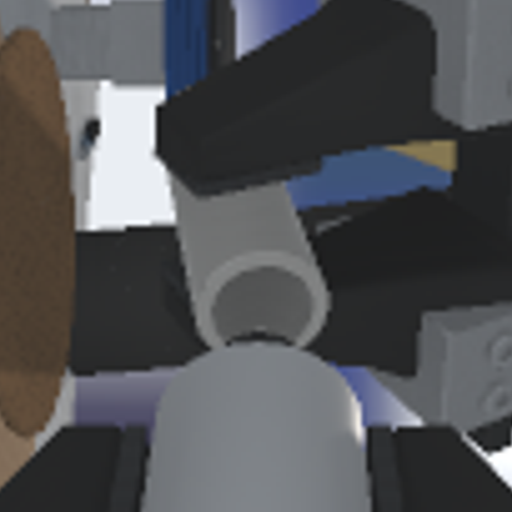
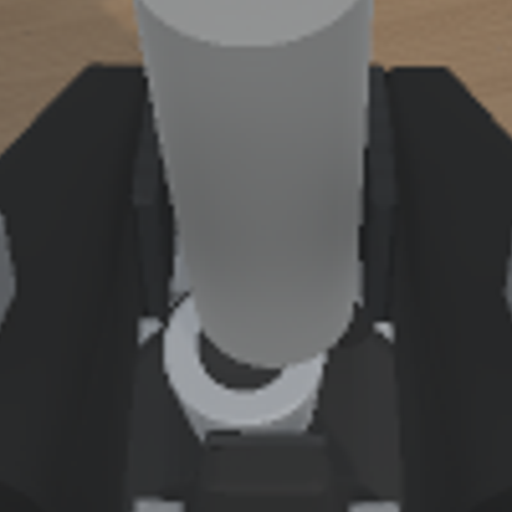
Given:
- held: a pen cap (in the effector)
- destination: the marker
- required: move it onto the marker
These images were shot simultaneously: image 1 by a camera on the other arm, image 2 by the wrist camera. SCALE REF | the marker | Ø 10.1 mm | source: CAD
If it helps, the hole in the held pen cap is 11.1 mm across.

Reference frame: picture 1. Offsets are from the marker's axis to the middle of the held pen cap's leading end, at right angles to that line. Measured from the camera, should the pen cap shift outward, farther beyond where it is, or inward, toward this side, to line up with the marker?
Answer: Inward

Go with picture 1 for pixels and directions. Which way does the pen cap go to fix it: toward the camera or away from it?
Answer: Toward the camera, 3.3 mm.

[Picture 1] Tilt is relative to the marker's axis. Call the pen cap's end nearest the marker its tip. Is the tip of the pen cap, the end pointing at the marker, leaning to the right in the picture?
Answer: Yes

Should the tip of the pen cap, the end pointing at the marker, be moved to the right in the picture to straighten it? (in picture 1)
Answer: No
